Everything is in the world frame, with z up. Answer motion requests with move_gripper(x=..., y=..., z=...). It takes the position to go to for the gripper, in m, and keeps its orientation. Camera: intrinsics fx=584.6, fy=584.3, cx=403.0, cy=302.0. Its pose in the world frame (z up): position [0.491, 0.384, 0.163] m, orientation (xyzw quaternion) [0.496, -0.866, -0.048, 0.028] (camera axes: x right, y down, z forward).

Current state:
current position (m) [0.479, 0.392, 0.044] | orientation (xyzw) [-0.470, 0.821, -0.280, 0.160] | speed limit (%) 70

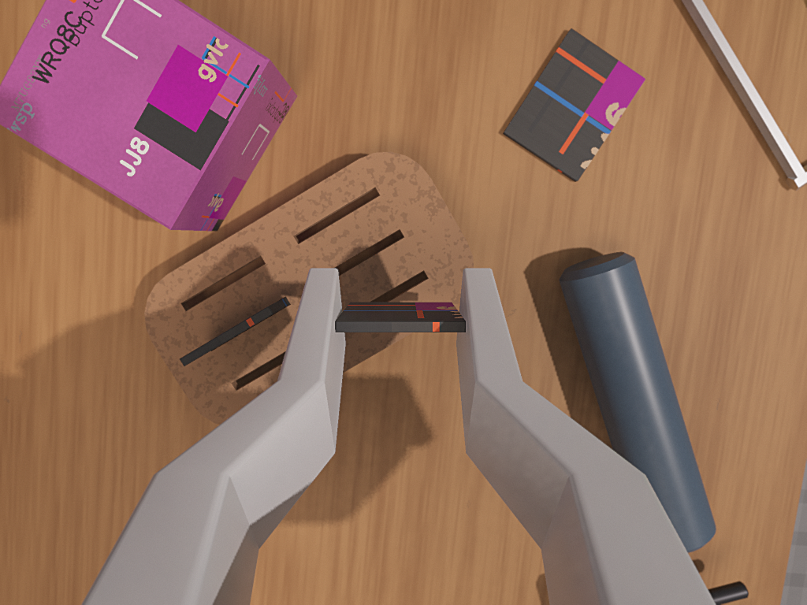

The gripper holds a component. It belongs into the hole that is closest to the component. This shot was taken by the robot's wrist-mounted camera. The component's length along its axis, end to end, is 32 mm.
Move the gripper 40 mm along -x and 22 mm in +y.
move_gripper(x=0.439, y=0.414, z=0.044)
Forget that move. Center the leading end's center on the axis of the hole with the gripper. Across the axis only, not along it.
move_gripper(x=0.482, y=0.395, z=0.044)
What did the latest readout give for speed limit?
70%
